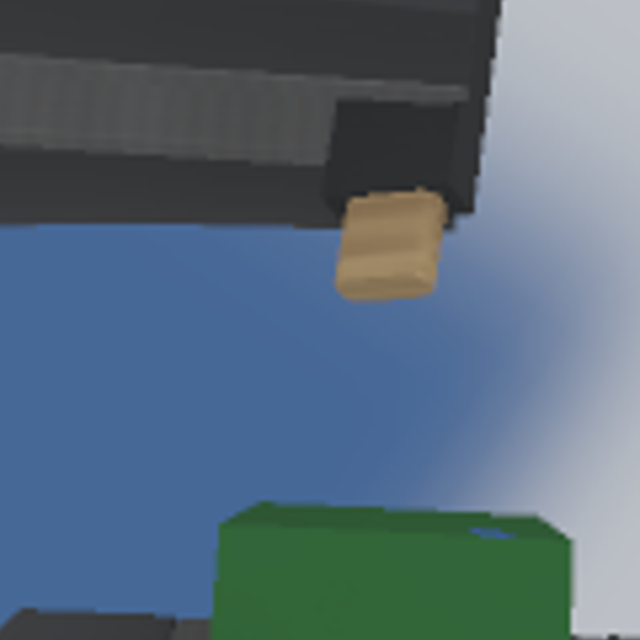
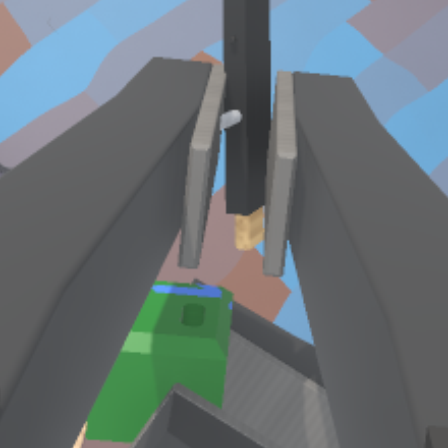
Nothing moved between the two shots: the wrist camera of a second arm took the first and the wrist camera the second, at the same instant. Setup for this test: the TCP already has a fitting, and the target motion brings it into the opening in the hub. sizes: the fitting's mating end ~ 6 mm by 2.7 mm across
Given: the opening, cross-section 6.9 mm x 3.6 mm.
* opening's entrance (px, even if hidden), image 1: (368, 526)
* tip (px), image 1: (383, 288)
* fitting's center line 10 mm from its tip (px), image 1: (406, 144)
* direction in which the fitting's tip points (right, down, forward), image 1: [-0.09, 0.87, -0.48]
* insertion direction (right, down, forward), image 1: [-0.02, 0.93, -0.37]
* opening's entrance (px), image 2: (193, 314)
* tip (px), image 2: (250, 243)
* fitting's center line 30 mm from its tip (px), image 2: (247, 46)
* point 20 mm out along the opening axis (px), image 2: (206, 189)
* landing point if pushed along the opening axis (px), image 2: (241, 318)
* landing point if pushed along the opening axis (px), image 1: (371, 489)
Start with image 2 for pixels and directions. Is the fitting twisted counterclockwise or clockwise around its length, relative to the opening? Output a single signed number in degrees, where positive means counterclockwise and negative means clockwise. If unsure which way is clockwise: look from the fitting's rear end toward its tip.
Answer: -25.5
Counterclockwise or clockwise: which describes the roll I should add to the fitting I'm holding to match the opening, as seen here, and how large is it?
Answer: Counterclockwise, 25.5°.
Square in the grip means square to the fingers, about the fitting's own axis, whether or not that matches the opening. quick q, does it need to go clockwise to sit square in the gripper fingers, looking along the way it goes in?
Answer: no
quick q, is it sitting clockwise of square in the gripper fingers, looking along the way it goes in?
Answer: yes
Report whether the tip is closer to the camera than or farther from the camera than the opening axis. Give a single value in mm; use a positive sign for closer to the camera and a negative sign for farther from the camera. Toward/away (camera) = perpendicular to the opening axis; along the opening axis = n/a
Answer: 0
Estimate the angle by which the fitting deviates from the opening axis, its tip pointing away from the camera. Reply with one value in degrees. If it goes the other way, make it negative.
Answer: -4.7
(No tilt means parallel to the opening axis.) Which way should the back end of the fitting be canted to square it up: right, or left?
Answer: It should be canted right.
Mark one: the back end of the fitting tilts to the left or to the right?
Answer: left
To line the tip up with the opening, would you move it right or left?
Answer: left
